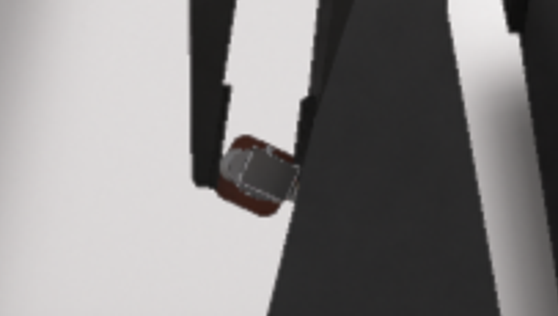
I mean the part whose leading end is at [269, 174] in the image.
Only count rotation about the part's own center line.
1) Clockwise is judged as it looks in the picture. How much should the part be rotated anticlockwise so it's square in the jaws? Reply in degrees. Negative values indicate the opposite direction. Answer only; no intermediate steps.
17
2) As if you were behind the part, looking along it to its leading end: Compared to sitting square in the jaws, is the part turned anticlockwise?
Yes
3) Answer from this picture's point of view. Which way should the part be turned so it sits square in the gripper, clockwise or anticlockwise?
Anticlockwise
